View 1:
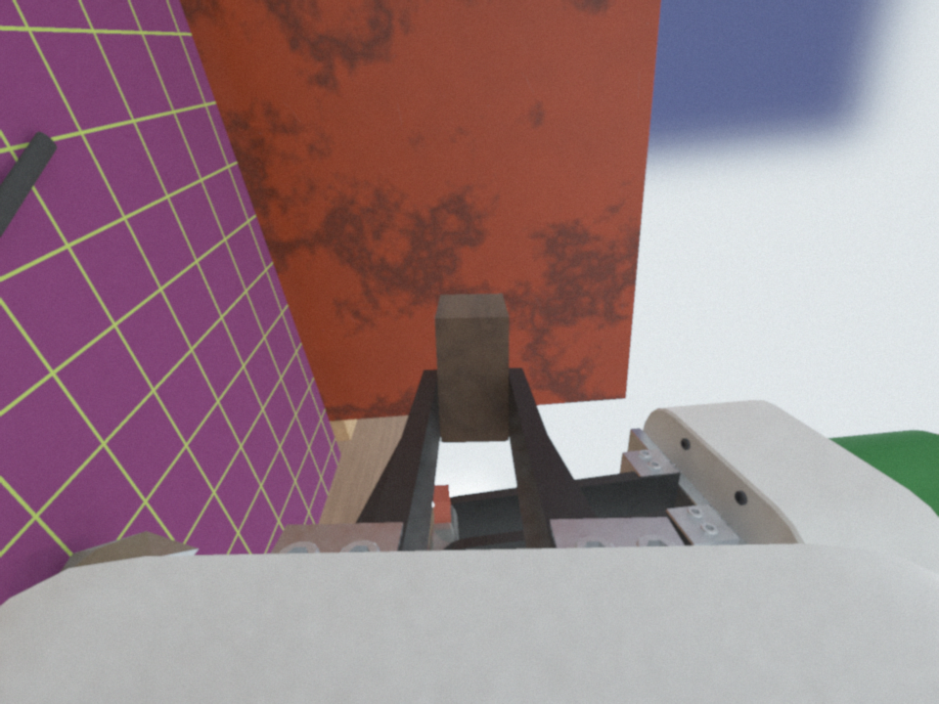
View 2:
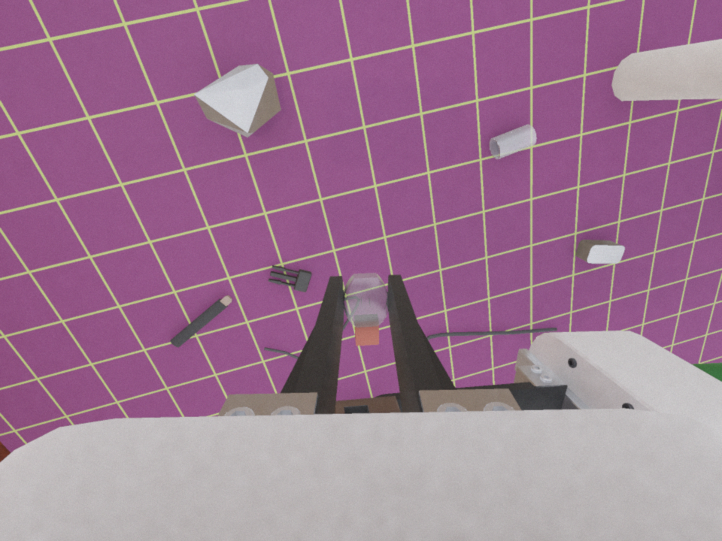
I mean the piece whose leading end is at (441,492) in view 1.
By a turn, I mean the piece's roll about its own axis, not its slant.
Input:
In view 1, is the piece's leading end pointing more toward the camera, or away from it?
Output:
toward
